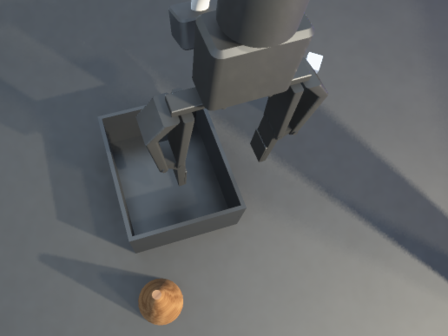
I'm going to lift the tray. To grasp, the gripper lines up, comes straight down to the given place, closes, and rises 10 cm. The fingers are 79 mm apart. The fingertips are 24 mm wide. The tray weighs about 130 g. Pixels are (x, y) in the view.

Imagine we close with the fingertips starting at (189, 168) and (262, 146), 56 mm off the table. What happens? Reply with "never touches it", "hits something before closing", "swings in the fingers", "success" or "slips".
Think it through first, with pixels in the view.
Way in: clear.
Between the pads: nothing. They close 4 mm short of it.
Answer: never touches it
